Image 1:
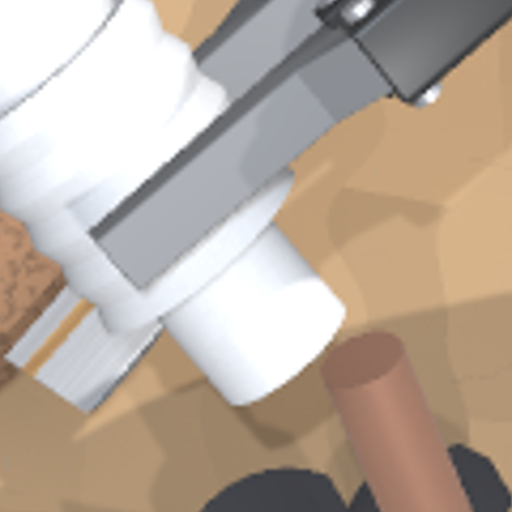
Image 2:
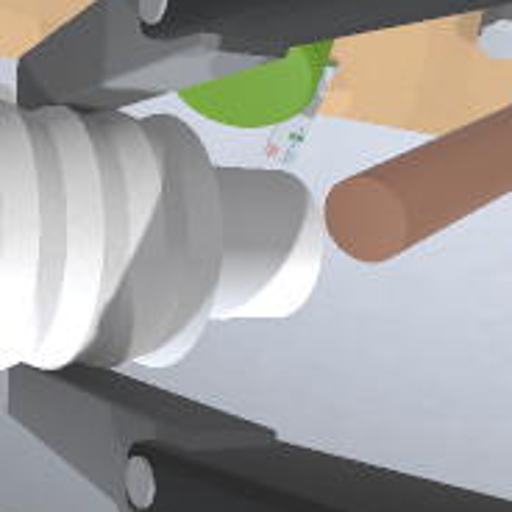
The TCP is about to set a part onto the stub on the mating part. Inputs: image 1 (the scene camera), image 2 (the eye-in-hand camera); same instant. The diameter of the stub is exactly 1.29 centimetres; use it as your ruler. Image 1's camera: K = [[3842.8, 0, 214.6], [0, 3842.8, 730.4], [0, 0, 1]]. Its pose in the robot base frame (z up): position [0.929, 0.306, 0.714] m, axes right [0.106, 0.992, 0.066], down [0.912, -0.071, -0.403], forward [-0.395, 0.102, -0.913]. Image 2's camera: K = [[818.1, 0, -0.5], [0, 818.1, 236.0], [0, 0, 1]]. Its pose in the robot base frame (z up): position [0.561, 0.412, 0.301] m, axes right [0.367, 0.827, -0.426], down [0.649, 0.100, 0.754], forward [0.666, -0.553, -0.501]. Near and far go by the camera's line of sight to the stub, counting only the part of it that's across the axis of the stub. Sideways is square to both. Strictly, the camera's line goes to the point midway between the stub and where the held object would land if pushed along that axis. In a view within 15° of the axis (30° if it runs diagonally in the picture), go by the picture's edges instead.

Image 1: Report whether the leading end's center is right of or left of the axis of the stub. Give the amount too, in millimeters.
left, 9.8 mm
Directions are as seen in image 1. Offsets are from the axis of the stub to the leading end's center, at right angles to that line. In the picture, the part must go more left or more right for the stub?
More right
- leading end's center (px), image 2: [273, 243]
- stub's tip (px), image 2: [363, 220]
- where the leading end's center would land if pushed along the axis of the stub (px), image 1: [305, 395]
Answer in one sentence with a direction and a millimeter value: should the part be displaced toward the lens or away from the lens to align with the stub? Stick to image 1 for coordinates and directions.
It should be displaced 2.7 mm away from the lens.
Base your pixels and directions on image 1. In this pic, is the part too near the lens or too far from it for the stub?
Too near
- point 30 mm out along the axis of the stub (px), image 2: [223, 290]
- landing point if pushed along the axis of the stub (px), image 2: [305, 228]
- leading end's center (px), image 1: [287, 355]
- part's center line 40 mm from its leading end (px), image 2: [21, 236]
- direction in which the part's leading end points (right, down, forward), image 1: [0.63, 0.70, 0.33]
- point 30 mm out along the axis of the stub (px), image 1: [293, 199]
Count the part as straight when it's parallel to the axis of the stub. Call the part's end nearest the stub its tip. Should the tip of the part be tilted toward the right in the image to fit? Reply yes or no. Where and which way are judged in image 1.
no
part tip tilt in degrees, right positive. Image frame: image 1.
16
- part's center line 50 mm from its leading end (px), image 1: [67, 96]
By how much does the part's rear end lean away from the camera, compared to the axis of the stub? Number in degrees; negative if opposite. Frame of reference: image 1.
17
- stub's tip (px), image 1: [361, 359]
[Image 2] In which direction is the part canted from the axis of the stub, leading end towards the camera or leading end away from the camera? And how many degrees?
towards, 6 degrees
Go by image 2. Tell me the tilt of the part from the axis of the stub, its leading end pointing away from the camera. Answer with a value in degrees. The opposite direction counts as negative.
-6
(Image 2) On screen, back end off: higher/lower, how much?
Higher, 22°
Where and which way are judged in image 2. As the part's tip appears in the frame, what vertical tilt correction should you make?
Tip tilted up
